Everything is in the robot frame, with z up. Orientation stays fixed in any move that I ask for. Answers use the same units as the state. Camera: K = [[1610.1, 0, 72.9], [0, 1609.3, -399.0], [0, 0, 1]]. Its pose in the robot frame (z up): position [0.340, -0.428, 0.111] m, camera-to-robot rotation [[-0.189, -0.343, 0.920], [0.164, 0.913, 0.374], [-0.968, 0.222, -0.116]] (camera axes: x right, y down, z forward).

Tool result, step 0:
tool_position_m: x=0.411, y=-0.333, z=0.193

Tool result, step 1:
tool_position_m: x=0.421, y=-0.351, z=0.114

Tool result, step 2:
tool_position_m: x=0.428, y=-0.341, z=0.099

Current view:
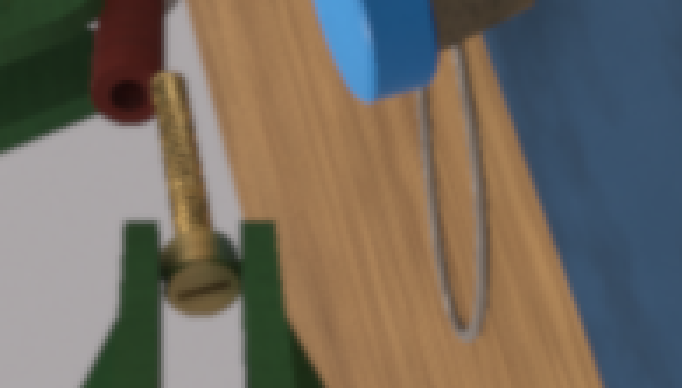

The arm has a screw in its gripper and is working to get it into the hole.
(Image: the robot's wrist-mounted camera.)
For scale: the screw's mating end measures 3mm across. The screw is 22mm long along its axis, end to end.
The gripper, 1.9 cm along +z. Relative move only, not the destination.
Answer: x=0.000, y=0.000, z=0.019

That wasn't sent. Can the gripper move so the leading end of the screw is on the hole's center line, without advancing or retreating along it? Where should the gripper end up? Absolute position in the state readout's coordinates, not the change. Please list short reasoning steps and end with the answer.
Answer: Now at x=0.428, y=-0.341, z=0.099
Move by x=0.001, y=0.001, z=0.003
x: 0.428 + 0.001 = 0.429
y: -0.341 + 0.001 = -0.340
z: 0.099 + 0.003 = 0.102
So: x=0.429, y=-0.340, z=0.102
